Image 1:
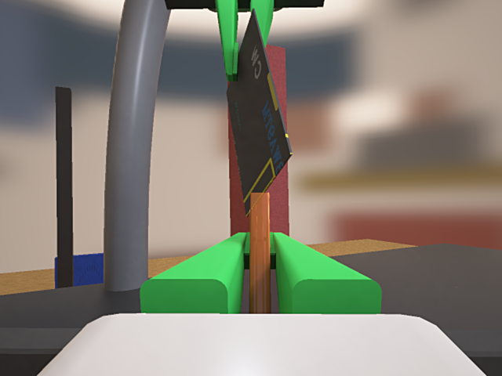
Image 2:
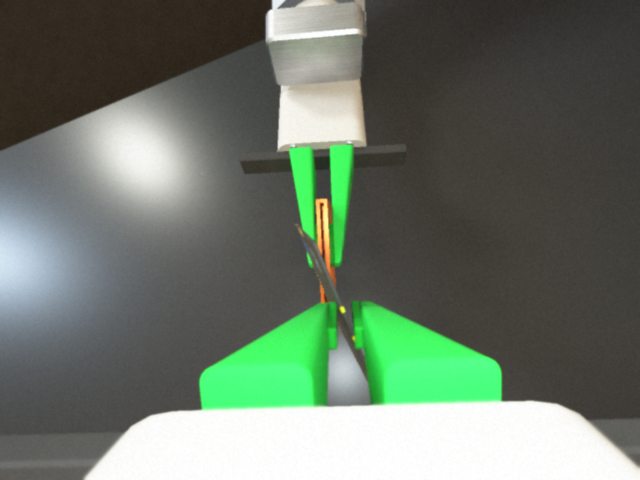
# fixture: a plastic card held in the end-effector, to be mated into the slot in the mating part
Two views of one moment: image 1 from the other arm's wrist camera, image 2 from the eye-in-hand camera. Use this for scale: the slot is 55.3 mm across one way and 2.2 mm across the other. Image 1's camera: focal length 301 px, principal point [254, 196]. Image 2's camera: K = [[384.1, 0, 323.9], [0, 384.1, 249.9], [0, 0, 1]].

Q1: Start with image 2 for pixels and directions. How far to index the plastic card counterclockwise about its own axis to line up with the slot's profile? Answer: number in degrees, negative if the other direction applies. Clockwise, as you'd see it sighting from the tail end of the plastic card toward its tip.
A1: -20

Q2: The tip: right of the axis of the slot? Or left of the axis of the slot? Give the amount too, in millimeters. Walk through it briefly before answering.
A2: Tip at [318, 276], slot at [324, 255]
Gap along the axis ≈ 16.6 mm
Pushed straight in, it lands at [320, 272]
Its miss has a component of 4.0 px left
Scale that way ≈ 1.92 px/mm
Offset = 4.0 / 1.92 = 2.1 mm
So: 2.1 mm left

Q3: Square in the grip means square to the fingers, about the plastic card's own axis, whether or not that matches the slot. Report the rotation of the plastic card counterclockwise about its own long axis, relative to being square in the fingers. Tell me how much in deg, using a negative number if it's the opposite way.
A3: +20

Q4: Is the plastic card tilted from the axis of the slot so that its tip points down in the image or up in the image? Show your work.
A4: Tip at [318, 276]
50 mm back along its center line: [334, 302]
If it were straight, that would be at [310, 294]
The difference has a component of 9.1 px down in the image
At about 2.84 px/mm, that's 9.1 / 2.84 = 3.2 mm
Its tail end leans asin(3.2 / 50) = 4° that way, so its tip points up in the image
So: up

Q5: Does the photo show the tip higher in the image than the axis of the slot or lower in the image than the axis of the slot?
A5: lower
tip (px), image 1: [265, 191]
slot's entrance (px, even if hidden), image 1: [259, 222]
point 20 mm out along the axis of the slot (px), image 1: [259, 175]
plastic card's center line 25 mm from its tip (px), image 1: [256, 144]
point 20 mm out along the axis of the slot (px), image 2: [322, 259]
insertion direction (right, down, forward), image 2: [0.04, -0.06, 1.00]
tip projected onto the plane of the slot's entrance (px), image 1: [265, 228]

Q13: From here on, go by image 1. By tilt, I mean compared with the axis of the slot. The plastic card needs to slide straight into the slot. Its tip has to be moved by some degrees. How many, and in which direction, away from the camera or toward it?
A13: 4 degrees, away from the camera.

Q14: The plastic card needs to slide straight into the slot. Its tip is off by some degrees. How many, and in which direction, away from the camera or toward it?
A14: 4 degrees, toward the camera.
